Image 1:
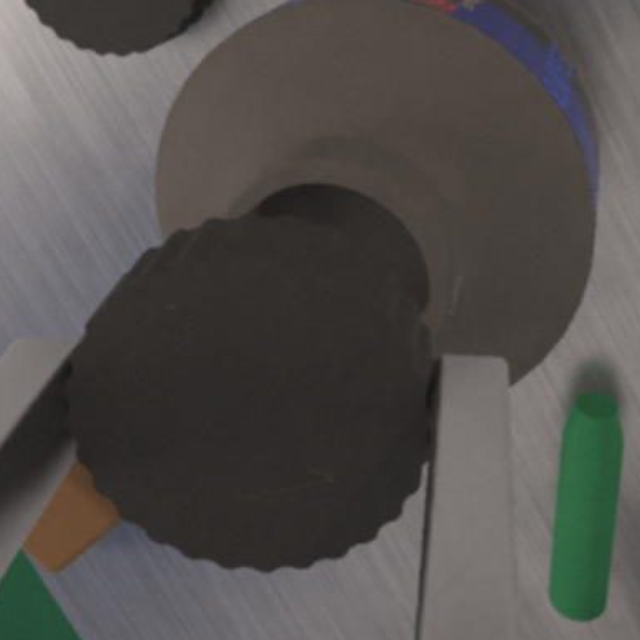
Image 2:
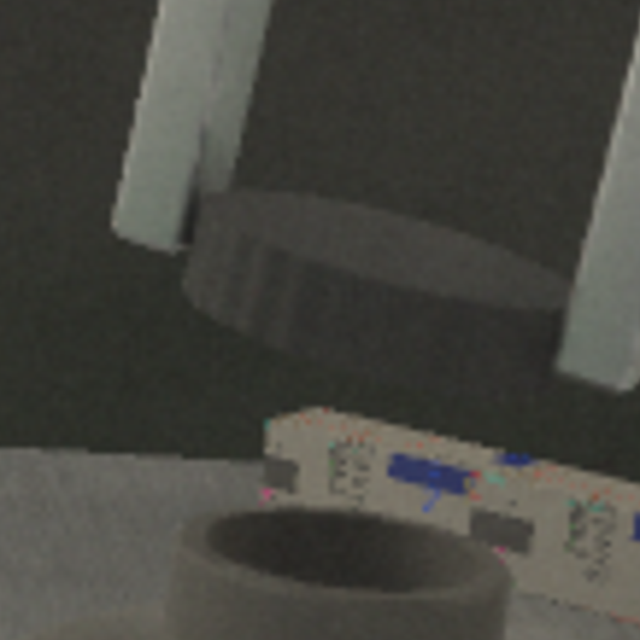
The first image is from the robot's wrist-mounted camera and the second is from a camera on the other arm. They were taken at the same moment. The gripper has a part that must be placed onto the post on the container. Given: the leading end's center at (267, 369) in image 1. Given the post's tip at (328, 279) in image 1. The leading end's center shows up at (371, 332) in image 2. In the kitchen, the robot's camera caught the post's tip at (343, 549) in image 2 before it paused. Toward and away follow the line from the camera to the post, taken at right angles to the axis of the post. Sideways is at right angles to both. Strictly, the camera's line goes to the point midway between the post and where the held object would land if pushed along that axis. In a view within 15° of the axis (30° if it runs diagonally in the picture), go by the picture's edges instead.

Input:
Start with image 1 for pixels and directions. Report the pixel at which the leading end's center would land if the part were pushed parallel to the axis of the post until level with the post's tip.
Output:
(328, 273)
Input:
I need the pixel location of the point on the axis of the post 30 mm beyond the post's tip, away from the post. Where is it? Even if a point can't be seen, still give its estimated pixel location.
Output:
(266, 378)
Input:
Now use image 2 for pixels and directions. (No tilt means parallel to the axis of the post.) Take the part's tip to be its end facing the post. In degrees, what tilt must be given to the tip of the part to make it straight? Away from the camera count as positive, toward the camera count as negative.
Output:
-2°
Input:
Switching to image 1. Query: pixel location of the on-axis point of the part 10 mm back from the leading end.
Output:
(251, 412)
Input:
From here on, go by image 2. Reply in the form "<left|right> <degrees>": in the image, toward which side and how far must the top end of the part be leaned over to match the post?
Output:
left 8
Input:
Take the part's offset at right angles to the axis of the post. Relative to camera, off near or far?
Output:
Far
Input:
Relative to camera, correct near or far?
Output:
Near
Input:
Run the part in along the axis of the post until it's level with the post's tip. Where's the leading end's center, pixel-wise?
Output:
(346, 547)
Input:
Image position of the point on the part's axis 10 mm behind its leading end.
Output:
(389, 260)
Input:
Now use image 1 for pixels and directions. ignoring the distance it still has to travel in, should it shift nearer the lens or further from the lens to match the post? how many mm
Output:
further from the lens, 1 mm
